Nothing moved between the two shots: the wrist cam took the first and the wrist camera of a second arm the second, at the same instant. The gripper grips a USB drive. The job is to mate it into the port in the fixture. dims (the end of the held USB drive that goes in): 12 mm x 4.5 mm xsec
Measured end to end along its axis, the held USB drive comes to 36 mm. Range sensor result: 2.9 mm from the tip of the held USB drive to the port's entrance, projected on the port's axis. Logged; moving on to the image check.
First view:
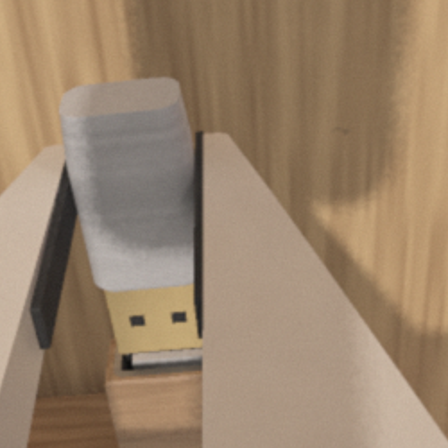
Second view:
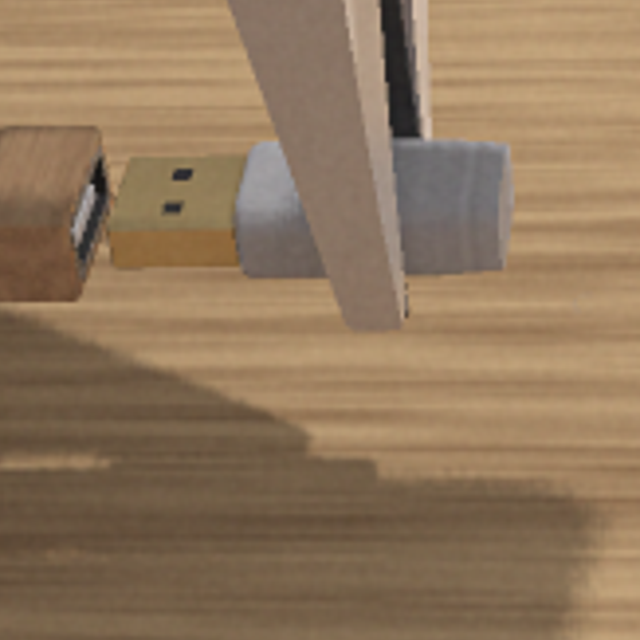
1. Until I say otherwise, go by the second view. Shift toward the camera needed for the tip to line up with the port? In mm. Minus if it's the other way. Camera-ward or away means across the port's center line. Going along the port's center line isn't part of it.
-0.1
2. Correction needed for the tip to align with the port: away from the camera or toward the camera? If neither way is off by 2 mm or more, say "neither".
neither
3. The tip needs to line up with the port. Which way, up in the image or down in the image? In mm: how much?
Up, 0.1 mm
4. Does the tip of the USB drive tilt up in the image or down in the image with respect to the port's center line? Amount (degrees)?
0°
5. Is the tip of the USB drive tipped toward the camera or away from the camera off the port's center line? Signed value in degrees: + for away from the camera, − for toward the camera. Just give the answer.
-1
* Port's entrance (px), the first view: (167,355)
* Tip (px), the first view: (165,339)
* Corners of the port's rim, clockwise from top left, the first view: (122,346), (212,339), (212,364), (120,371)
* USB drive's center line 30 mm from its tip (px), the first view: (128,144)
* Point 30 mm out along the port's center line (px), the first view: (135,166)
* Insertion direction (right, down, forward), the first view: [0.09, 0.82, 0.57]
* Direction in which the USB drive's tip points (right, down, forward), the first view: [0.10, 0.82, 0.56]
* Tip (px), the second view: (120,212)
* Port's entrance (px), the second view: (90,212)
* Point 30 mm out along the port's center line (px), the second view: (410,207)
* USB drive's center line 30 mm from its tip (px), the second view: (441,207)
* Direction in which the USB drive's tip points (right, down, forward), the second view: [-1.00, 0.01, 0.06]
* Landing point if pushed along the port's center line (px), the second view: (90,212)
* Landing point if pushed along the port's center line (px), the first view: (167,355)
